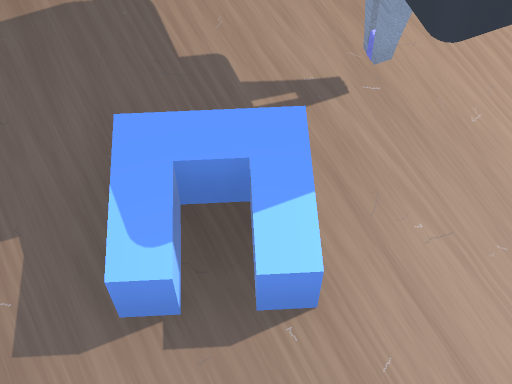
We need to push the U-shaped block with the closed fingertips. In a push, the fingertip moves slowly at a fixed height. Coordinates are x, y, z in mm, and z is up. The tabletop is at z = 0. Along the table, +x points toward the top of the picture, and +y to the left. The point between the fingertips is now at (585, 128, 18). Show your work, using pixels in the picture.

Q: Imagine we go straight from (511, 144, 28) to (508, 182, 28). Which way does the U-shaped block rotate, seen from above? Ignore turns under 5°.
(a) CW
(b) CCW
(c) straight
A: Center of mass: (214, 200)
Path: (355, 182) to (259, 186)
Looking along the push, its line passes 1 mm left of the center of mass.
That leaves almost no lever to turn it.
Answer: c
